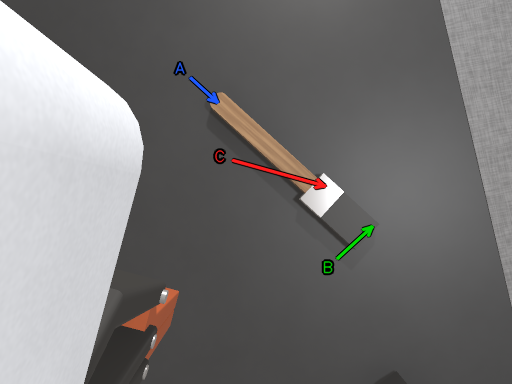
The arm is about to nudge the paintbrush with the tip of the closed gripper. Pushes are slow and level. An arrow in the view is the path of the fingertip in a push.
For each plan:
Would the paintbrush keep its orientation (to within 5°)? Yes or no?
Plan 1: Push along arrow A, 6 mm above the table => Yes
